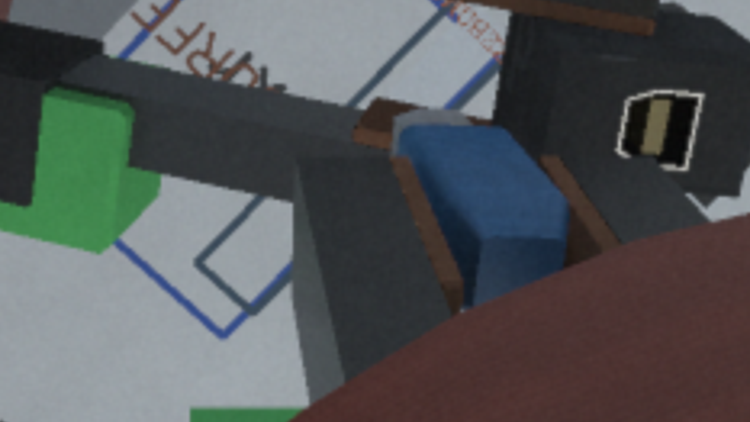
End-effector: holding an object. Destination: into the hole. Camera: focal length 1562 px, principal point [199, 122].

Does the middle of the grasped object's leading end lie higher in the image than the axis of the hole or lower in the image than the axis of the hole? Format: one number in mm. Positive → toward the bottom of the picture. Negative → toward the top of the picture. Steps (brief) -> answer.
Leading end at [423, 140], hole at [658, 128]
Gap along the axis ≈ 0.4 mm
Pushed straight in, it lands at [422, 139]
Its miss has a component of 9.9 px toward the bottom of the picture
Scale that way ≈ 8.41 px/mm
Offset = 9.9 / 8.41 = 1.2 mm
Answer: 1.2
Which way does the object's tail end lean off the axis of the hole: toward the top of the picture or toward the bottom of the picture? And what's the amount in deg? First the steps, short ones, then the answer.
Leading end at [423, 140]
30 mm back along its center line: [494, 241]
If it were straight, that would be at [470, 239]
The difference has a component of 2.4 px toward the bottom of the picture
At about 9.82 px/mm, that's 2.4 / 9.82 = 0.2 mm
Its tail end leans asin(0.2 / 30) = 0° that way
Answer: 0°
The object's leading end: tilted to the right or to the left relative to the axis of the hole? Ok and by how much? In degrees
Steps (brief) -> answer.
Leading end at [423, 140]
30 mm back along its center line: [494, 241]
If it were straight, that would be at [470, 239]
The difference has a component of 24.3 px to the right
At about 10.5 px/mm, that's 24.3 / 10.5 = 2.3 mm
Its tail end leans asin(2.3 / 30) = 4° that way, so its leading end points to the left
Answer: 4° left
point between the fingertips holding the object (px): [468, 225]
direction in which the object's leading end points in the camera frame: [-0.09, -0.31, 0.95]
